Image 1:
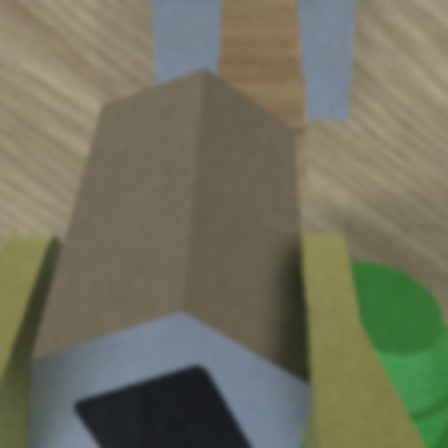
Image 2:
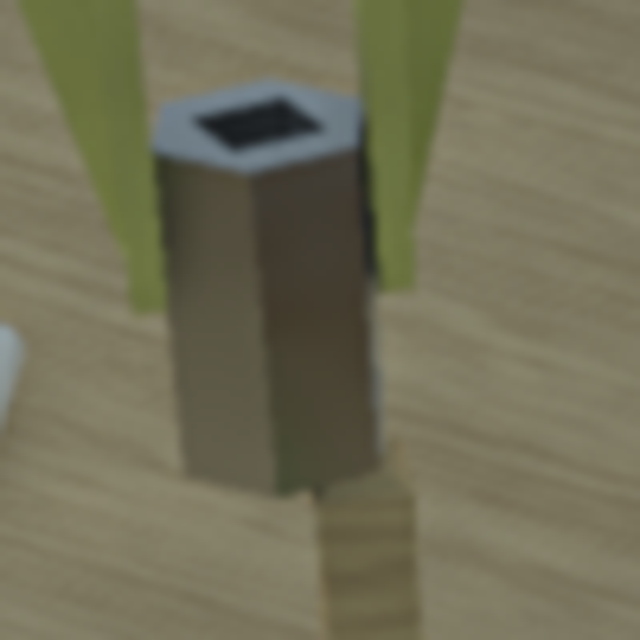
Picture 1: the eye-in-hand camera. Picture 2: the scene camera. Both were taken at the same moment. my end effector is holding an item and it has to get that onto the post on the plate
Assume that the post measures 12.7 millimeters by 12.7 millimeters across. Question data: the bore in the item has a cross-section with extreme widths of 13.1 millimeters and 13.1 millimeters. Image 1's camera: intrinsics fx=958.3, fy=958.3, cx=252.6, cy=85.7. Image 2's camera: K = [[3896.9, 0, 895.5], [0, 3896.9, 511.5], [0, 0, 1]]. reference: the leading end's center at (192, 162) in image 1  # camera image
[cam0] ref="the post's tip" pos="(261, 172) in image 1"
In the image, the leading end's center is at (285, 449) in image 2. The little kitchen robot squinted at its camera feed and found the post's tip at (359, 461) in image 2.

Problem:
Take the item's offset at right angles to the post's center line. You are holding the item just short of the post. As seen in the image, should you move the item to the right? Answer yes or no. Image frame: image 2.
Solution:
Yes
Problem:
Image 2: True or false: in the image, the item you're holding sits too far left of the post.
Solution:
True
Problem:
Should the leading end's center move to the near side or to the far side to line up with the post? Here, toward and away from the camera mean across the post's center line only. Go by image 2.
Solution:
near side
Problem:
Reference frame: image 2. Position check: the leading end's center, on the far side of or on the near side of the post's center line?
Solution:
far side
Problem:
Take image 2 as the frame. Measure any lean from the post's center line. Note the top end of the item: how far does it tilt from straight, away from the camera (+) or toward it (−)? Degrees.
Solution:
2°
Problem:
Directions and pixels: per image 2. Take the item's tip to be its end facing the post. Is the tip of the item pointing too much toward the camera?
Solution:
Yes
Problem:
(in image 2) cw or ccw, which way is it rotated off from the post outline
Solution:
ccw
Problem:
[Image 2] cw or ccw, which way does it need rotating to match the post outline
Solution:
cw
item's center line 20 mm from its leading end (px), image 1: (183, 257)
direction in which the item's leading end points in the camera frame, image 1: [0.00, -0.47, 0.88]
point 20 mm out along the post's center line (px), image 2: (349, 323)
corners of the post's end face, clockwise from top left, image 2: (315, 445), (396, 437), (404, 477), (321, 485)
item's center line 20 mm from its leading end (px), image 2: (274, 308)
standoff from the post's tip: 1.3 mm
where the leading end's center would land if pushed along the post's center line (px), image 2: (286, 458)
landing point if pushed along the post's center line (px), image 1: (192, 156)
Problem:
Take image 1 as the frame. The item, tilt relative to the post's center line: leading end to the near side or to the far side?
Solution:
far side
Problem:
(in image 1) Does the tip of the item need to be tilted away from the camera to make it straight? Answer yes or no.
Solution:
no
